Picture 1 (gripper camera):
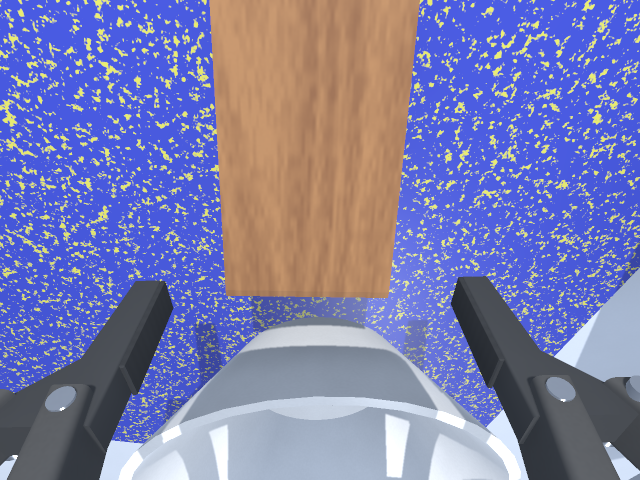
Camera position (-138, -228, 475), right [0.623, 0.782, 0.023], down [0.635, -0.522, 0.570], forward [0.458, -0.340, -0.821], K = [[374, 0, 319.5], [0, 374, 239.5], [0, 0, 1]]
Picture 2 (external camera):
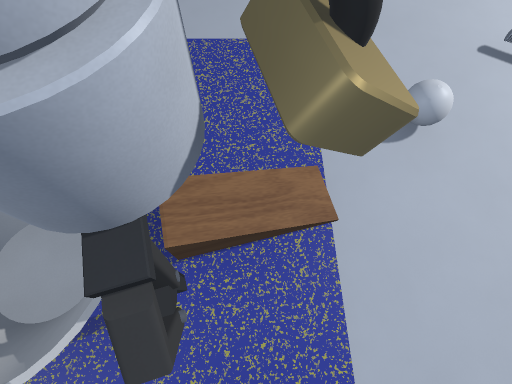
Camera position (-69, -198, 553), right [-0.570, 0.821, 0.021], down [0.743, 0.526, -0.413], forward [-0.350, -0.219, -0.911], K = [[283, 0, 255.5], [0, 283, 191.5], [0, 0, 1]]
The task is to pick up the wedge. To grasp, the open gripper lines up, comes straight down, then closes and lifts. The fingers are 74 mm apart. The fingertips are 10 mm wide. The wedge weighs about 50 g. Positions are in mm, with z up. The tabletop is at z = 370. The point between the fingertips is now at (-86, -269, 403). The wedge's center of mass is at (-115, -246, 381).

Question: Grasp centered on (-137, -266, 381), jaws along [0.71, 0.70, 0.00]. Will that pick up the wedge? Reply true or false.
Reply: false
